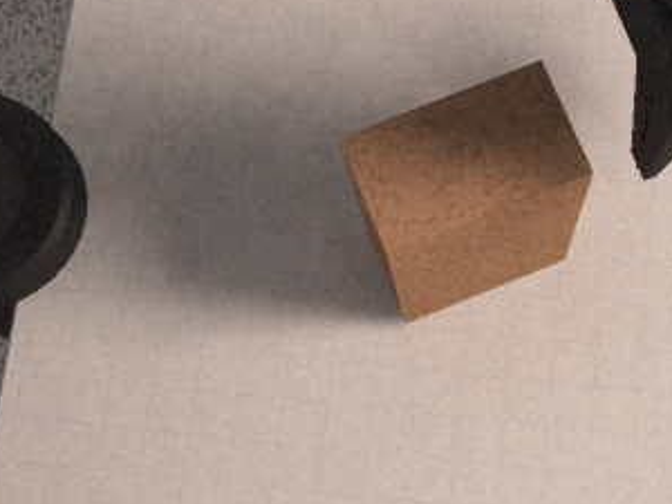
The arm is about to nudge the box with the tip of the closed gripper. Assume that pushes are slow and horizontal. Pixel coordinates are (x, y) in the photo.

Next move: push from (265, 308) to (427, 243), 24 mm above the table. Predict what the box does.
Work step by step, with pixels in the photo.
In the photo, it goes mostly right.
The center of mass is at (465, 206). Projected to the push's height, it's at (465, 228).
The push's line passes through the center of mass.
Pushing right, through the center of mass, slides it with almost no turn.
Answer: It slides along with almost no turn.
